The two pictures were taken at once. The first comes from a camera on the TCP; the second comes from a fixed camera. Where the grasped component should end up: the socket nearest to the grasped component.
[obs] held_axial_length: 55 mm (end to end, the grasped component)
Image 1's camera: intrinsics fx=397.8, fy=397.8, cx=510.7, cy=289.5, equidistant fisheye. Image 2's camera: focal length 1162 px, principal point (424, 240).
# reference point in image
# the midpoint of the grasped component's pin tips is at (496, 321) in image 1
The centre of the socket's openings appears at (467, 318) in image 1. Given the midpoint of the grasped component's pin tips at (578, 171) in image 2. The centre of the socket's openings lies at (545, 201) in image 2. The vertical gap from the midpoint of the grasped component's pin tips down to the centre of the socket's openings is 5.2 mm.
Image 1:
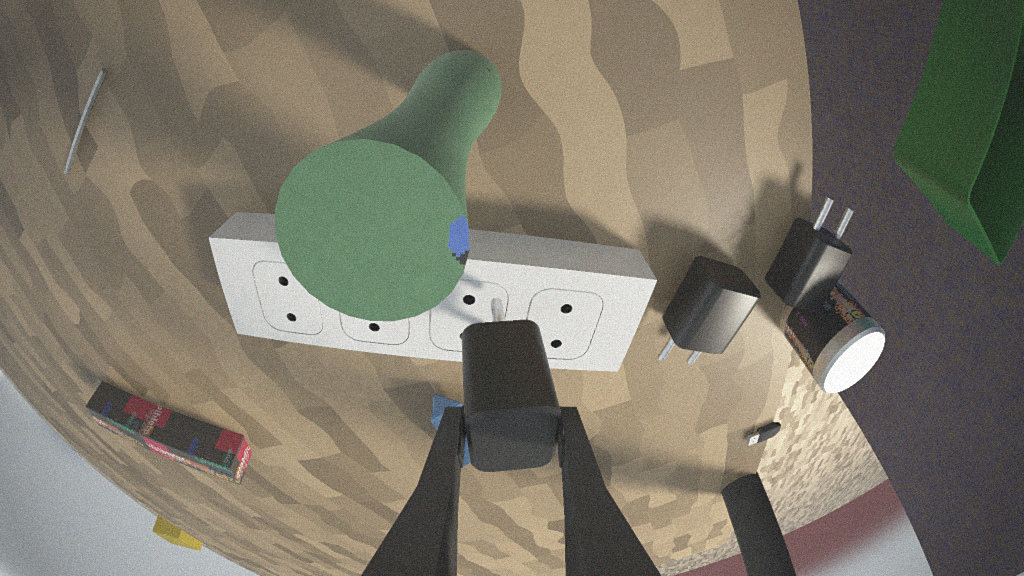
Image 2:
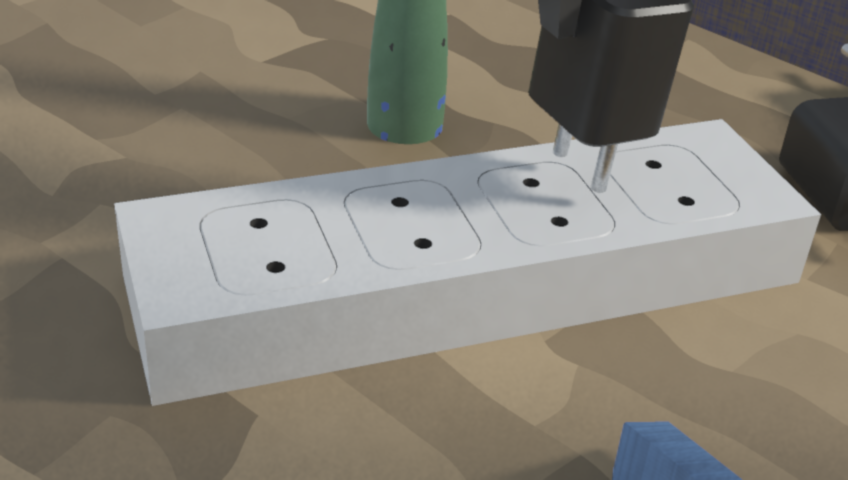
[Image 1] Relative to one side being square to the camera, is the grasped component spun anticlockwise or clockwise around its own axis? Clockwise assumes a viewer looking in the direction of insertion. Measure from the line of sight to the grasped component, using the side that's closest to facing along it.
Clockwise

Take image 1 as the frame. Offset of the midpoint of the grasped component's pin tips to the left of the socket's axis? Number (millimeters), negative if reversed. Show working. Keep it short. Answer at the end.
Leading end at (496, 321), socket at (467, 318)
Gap along the axis ≈ 5.2 mm
Pushed straight in, it lands at (496, 313)
Its miss has a component of 29.3 px to the right
Scale that way ≈ 2.53 px/mm
Offset = 29.3 / 2.53 = 11.6 mm
Final answer: -11.6

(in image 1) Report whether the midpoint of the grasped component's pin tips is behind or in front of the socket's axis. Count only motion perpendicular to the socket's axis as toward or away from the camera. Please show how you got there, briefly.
Image 1: leading end at (496, 321), socket at (467, 318)
Image 2: leading end at (578, 171), socket at (545, 201)
Let g be the gap along the axis, d the offset away from image 1's camera, and s the offset to the right in image 1
s ≈ 11.6 mm
In image 1 it looks 0.2 mm out along the axis: 0.64 g + 0.77 d - 0.04 s = 0.2
In image 2 it looks 9.4 mm out along the axis: 0.83 g - 0.47 d + 0.3 s = 9.4
Solving: g = 5.2 mm, d = -3.4 mm
Final answer: In front

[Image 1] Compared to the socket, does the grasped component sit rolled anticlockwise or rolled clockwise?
Anticlockwise
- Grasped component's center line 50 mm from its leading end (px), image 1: (511, 430)
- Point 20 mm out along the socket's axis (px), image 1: (464, 354)
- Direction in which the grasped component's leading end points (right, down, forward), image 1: [-0.11, -0.58, 0.81]
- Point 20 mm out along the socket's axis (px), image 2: (554, 138)
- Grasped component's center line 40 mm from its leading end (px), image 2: (610, 38)
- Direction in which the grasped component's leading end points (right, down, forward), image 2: [-0.13, 0.81, 0.57]
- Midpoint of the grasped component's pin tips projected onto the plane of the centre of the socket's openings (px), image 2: (575, 187)

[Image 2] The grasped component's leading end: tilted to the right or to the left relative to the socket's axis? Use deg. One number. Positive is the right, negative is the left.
-4

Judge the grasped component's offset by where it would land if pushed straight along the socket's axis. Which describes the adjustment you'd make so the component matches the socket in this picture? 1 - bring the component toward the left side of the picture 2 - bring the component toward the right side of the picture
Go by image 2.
1

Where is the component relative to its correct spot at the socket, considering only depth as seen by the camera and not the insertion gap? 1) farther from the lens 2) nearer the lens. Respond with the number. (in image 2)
1

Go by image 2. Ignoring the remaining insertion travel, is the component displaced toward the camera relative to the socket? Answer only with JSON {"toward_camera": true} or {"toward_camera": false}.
{"toward_camera": false}
